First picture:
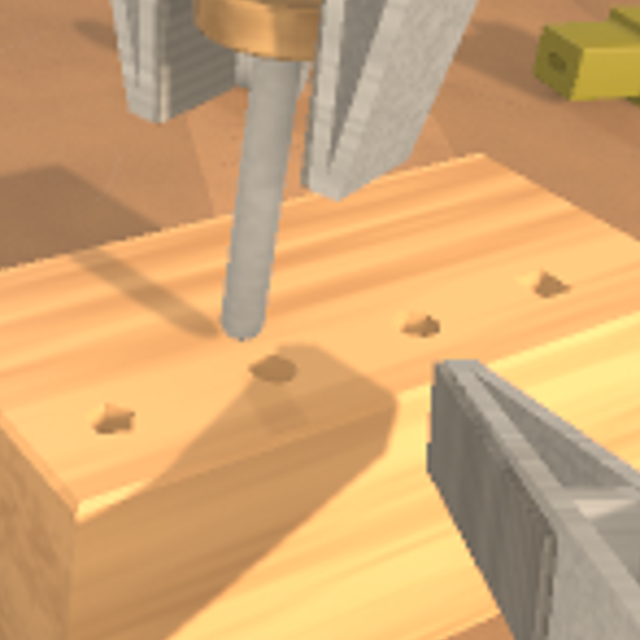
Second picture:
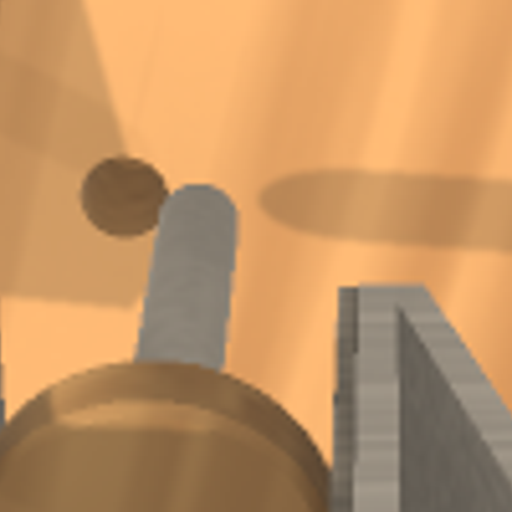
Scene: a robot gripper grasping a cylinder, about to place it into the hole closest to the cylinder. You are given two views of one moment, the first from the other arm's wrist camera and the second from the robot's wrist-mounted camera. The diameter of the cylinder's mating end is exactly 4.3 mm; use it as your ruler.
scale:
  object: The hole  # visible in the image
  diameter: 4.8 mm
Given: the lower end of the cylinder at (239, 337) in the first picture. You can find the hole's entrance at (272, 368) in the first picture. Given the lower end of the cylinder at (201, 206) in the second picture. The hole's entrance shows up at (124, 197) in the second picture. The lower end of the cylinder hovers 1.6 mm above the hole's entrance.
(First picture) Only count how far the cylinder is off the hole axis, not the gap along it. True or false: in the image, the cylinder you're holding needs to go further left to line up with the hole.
False
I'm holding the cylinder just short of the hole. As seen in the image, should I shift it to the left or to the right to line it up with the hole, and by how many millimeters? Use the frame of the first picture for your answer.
To the right, 3.6 mm
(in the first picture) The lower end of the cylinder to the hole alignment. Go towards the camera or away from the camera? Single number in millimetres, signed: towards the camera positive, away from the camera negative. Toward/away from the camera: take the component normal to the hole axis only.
2.3
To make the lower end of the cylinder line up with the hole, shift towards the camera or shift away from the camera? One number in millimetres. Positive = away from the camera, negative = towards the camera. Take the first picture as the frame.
-2.3
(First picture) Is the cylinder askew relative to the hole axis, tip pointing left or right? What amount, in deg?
0°
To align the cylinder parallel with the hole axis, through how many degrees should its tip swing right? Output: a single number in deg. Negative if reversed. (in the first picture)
0
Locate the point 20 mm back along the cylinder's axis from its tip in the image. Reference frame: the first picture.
(265, 152)
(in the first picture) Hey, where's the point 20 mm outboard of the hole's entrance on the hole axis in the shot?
(301, 184)
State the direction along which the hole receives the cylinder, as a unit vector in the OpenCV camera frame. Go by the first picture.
[-0.05, 0.86, 0.51]
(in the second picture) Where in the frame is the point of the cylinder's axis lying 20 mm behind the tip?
(175, 385)
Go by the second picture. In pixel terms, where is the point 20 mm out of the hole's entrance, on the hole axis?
(88, 372)
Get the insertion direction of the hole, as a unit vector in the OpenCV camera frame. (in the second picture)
[0.00, -0.39, 0.92]
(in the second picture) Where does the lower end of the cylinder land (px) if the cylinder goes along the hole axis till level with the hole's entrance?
(202, 194)
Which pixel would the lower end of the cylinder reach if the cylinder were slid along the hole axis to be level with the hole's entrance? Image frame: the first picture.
(238, 350)
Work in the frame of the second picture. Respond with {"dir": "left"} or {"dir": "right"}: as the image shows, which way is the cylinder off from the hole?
{"dir": "right"}
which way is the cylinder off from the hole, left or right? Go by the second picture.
right
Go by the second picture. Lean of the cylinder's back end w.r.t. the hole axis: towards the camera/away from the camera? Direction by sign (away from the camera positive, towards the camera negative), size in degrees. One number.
0
